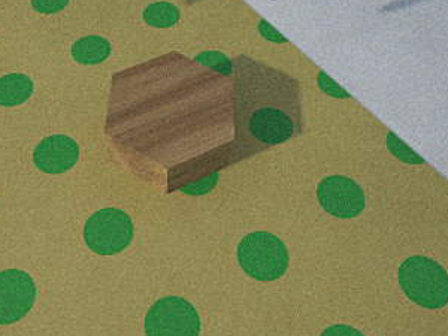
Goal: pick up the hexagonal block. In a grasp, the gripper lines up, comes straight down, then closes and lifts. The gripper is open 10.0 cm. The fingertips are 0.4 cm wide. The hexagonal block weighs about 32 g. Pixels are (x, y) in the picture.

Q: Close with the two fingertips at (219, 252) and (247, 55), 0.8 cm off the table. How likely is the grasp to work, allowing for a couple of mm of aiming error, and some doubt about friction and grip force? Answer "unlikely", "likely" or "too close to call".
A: unlikely
